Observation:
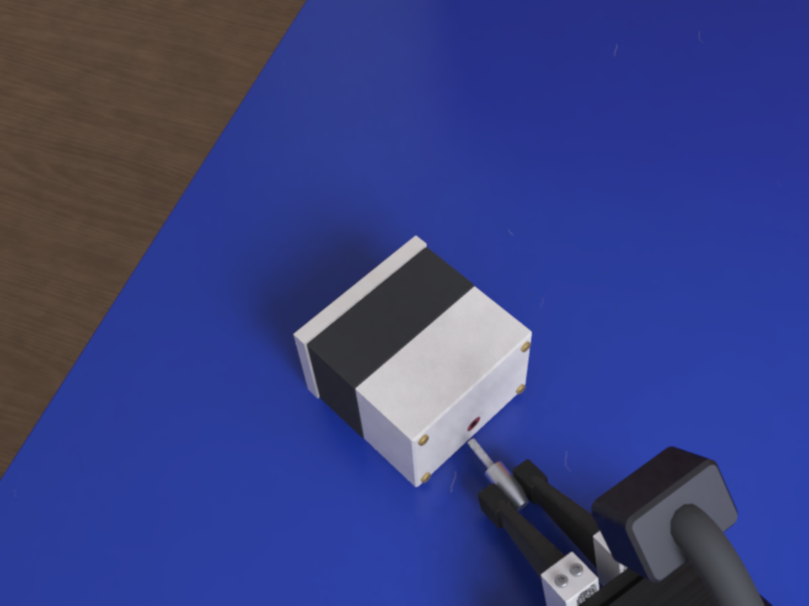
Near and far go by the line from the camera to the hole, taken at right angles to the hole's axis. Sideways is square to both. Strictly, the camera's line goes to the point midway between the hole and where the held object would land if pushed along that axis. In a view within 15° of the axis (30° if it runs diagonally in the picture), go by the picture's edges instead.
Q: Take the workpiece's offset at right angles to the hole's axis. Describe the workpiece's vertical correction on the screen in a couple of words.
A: Move it up
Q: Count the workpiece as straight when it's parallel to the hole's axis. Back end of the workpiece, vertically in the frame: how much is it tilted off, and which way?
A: 9°, down
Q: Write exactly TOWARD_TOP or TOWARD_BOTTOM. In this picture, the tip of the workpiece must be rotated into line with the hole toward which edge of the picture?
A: TOWARD_BOTTOM
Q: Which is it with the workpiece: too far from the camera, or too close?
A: Too close to the camera, 2.9 mm.
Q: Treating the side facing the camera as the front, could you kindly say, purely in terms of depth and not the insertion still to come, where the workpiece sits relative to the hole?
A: In front of it
